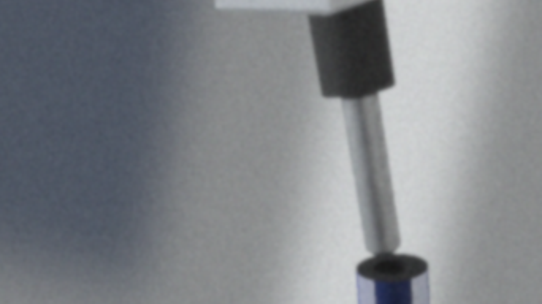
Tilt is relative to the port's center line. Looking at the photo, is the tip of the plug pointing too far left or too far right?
It's pointing too far right.
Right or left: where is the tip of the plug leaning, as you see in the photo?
right
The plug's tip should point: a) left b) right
a
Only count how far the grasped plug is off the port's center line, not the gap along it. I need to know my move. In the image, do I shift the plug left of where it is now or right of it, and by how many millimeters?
Right of it, 1 mm
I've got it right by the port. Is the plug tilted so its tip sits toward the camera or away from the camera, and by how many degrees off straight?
Tip toward the camera, 2°
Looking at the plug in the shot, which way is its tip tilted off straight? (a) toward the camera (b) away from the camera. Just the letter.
a
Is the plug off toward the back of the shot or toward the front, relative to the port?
Toward the front
